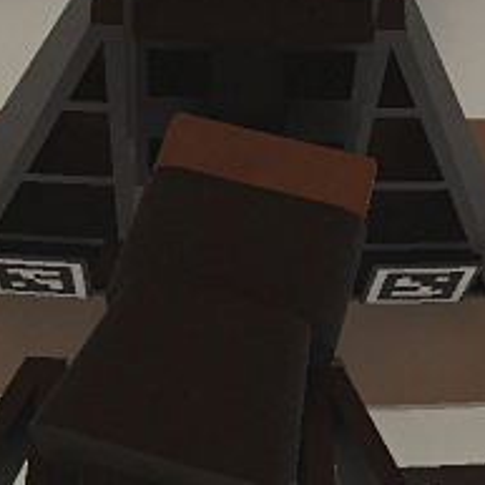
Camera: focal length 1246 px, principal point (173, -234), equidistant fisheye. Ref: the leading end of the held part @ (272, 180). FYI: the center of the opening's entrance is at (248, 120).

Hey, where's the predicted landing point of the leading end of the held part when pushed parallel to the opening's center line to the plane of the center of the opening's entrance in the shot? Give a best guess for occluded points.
(271, 132)
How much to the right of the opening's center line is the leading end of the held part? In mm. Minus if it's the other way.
2
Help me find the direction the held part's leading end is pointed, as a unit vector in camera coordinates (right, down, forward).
[0.30, -0.67, 0.68]
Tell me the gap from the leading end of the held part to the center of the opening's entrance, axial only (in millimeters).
7
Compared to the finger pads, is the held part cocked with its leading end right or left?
Right
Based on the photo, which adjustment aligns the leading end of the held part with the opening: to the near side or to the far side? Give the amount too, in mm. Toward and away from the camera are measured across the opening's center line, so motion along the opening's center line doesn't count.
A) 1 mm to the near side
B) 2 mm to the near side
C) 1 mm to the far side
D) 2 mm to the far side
B
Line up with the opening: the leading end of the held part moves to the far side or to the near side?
Near side
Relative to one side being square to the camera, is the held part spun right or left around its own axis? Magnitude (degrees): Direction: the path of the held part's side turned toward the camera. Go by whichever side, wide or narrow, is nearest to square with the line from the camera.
5.5° left
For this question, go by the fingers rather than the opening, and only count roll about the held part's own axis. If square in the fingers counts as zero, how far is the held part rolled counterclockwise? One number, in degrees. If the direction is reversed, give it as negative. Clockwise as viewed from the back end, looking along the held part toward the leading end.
1.7
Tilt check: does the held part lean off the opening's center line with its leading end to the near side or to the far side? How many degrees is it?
11.3° to the near side
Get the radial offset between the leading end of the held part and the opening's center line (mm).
3
